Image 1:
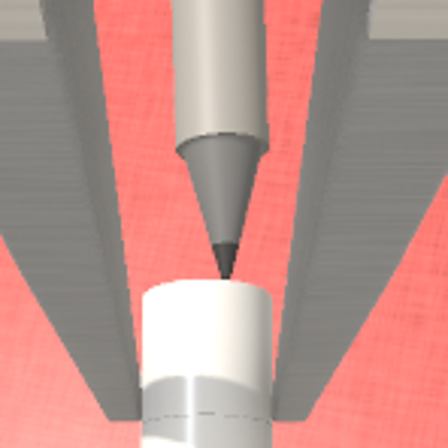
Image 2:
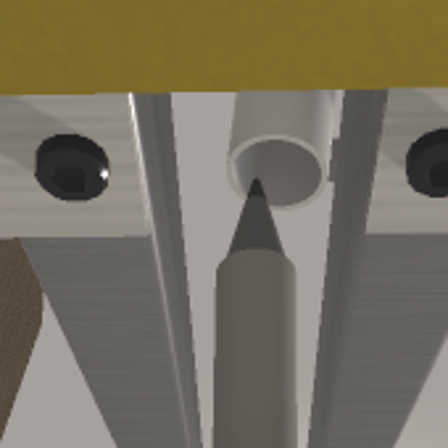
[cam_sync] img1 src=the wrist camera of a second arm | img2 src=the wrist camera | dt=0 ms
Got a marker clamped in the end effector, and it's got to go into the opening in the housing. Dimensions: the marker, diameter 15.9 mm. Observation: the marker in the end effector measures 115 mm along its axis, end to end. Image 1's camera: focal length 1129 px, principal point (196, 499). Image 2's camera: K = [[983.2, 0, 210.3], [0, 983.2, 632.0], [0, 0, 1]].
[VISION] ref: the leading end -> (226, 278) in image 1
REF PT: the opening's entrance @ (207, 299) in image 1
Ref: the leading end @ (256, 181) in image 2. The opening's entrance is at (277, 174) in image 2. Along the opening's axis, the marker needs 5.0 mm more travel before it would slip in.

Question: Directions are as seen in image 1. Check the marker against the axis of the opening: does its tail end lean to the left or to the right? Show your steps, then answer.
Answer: Leading end at (226, 278)
30 mm back along its center line: (221, 103)
If it were straight, that would be at (226, 110)
The difference has a component of 5.1 px to the left
At about 5.87 px/mm, that's 5.1 / 5.87 = 0.9 mm
Its tail end leans asin(0.9 / 30) = 2° that way, so its leading end points to the right
So: Left

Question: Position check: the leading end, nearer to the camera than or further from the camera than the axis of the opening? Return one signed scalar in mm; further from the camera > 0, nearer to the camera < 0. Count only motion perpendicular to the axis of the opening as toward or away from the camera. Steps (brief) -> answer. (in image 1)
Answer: Image 1: leading end at (226, 278), opening at (207, 299)
Image 2: leading end at (256, 181), opening at (277, 174)
Let g be the gap along the axis, d the offset away from image 1's camera, and s the offset to the right in image 1
s ≈ 3.2 mm
In image 1 it looks 3.6 mm out along the axis: 0.95 g - 0.3 d = 3.6
In image 2 it looks -4.1 mm across the axis (right is positive): -1.0 d - 0.02 s = -4.1
Solving: g = 5.1 mm, d = 4.0 mm
So: 4.0

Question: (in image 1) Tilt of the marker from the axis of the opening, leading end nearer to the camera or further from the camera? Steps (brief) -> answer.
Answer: Leading end at (226, 278)
30 mm back along its center line: (221, 103)
If it were straight, that would be at (226, 110)
The difference has a component of 7.4 px nearer to the camera
At about 2.77 px/mm, that's 7.4 / 2.77 = 2.7 mm
Its tail end leans asin(2.7 / 30) = 5° that way, so its leading end points further from the camera
So: Further

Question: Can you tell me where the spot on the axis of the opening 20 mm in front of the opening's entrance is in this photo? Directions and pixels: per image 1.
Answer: (207, 184)

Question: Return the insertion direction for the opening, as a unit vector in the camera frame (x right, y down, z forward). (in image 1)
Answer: [0.00, 0.99, -0.13]

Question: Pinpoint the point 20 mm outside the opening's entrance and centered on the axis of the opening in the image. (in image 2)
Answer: (268, 254)

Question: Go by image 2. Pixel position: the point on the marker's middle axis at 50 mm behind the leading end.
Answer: (255, 401)

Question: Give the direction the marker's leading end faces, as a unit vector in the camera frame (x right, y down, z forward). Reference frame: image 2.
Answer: [0.02, -0.96, 0.28]

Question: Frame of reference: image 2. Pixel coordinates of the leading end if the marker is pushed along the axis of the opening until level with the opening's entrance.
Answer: (258, 161)

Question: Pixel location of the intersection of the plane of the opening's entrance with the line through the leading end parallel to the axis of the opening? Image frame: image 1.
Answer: (226, 307)

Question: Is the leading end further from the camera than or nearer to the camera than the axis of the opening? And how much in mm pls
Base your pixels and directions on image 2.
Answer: Nearer, 3.0 mm

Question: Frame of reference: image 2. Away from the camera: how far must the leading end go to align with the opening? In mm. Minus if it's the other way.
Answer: 3.0
